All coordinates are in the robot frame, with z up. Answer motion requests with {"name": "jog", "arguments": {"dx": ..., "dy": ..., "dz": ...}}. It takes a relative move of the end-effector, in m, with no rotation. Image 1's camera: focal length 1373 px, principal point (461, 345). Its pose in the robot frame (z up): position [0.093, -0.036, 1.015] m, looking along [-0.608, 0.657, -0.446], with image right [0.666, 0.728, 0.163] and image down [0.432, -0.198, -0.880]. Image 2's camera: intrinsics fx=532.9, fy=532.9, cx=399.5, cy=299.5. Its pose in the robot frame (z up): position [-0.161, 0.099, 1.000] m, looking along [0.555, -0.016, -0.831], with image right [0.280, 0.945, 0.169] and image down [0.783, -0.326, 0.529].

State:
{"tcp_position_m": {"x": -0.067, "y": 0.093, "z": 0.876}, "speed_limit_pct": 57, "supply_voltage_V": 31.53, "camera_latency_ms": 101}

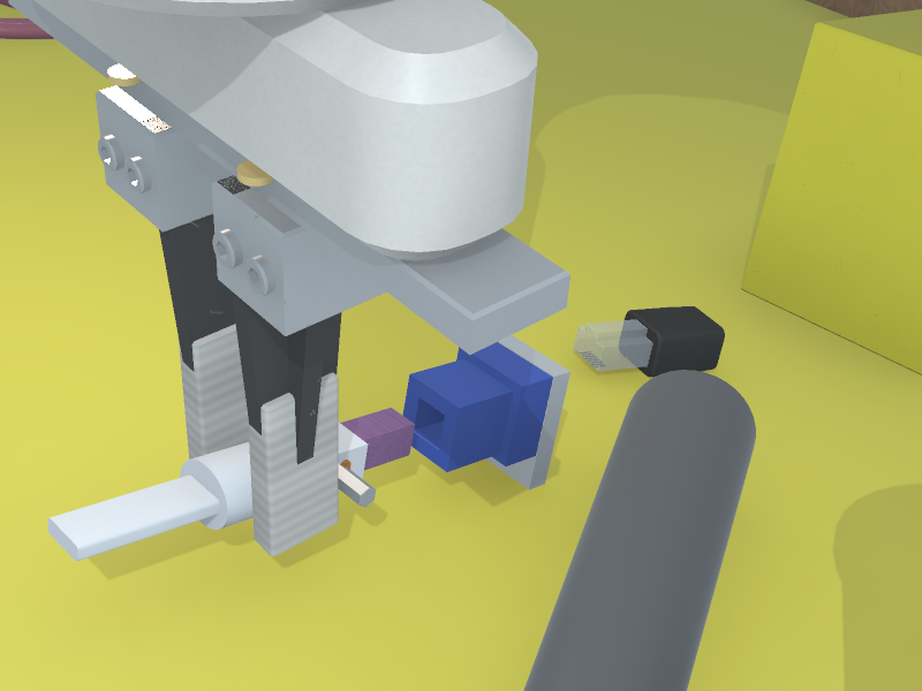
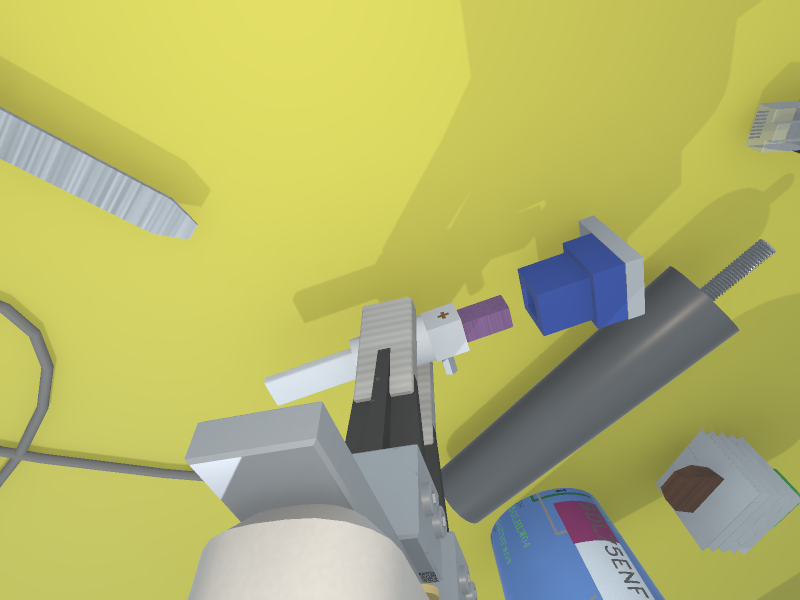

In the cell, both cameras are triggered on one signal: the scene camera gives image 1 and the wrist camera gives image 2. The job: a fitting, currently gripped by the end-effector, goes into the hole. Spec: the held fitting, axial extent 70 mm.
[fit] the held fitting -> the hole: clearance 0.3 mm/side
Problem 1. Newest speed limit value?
57%
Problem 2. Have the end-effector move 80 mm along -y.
{"name": "jog", "arguments": {"dx": 0.000, "dy": -0.080, "dz": 0.000}}
